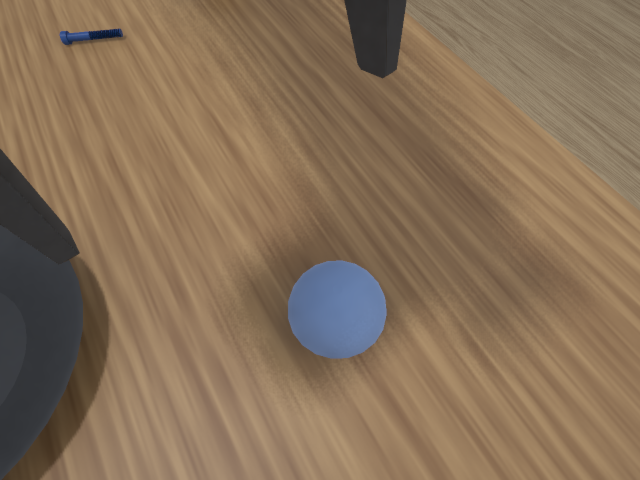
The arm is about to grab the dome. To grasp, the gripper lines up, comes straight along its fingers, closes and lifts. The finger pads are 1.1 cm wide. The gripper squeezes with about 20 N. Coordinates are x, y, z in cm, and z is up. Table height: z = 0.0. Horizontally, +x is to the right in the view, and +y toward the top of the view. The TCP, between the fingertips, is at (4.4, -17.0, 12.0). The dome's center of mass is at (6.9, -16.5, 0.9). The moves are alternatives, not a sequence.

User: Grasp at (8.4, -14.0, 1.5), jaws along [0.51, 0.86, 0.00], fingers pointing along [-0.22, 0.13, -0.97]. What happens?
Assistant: A finger hits the dome on the way in.

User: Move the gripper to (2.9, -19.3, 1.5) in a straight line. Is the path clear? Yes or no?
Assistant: No

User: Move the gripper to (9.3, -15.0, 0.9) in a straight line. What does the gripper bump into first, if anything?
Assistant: The dome

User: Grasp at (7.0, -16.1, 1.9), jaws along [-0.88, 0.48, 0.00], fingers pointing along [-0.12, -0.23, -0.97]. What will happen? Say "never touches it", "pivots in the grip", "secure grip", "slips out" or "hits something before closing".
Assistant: slips out

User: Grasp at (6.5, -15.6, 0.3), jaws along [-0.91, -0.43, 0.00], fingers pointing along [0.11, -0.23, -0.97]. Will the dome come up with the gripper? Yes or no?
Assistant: Yes

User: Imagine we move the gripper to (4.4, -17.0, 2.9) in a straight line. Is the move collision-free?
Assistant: Yes.

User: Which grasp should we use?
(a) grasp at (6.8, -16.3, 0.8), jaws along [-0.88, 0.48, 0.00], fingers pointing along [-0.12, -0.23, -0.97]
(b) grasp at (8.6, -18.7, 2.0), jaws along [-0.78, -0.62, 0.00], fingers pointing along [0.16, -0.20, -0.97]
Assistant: (a)
